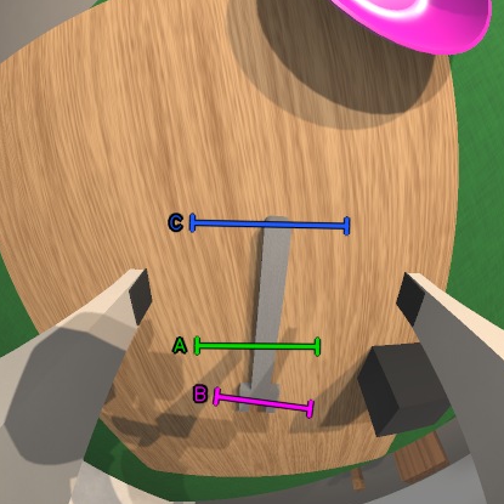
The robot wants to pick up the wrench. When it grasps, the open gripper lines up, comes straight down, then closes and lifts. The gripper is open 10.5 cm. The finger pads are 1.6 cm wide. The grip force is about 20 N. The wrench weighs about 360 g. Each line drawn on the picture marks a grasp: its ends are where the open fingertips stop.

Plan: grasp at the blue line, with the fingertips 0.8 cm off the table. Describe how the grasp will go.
It swings in the fingers, since they grip too far from its center of mass.
